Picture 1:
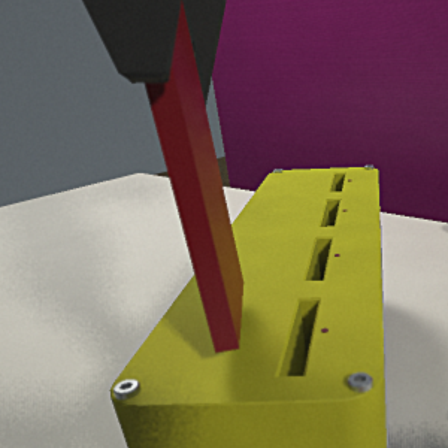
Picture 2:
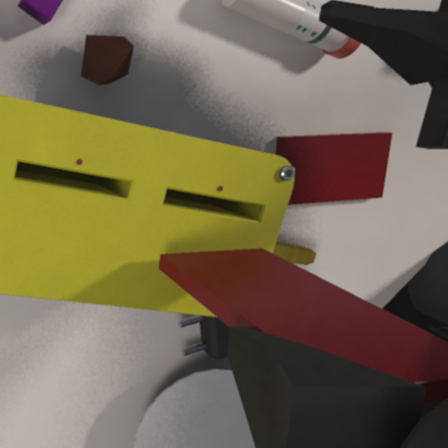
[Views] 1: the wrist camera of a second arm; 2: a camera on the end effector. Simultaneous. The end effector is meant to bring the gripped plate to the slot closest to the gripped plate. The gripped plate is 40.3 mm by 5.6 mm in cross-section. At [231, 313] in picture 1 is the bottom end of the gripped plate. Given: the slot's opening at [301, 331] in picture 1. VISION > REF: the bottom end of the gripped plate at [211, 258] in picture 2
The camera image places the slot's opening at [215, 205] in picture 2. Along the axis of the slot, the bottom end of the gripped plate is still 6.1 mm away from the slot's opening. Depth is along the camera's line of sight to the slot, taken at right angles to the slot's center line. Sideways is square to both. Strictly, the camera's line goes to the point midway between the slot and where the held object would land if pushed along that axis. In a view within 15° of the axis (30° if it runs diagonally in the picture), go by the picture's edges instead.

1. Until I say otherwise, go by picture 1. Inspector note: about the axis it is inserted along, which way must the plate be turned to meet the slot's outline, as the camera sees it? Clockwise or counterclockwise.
clockwise
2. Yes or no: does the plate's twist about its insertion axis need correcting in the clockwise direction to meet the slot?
Yes
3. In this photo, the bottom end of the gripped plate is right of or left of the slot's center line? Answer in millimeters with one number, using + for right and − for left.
-17.3
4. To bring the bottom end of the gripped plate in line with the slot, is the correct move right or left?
Right
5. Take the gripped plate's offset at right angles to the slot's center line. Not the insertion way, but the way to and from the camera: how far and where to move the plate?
4.7 mm closer to the camera
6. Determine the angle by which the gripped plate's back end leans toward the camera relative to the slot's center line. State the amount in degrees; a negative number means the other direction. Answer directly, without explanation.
-1
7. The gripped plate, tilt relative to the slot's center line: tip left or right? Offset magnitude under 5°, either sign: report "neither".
neither
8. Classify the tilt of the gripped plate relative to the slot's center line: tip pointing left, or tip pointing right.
Right
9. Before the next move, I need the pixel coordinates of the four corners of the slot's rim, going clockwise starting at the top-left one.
[299, 298], [318, 298], [302, 374], [278, 375]
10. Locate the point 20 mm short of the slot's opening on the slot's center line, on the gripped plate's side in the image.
[292, 263]
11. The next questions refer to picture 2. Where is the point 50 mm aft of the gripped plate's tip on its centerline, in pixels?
[321, 327]
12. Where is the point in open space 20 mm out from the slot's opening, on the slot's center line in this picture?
[252, 218]
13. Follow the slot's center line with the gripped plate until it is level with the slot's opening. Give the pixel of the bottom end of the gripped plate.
[201, 252]
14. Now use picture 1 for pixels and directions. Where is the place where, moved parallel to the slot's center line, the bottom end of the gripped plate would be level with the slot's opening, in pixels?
[235, 333]
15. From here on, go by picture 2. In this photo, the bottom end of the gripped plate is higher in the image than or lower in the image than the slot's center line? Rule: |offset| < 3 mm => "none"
Lower
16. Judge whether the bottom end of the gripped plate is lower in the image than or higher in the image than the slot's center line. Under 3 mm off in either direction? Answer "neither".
Lower
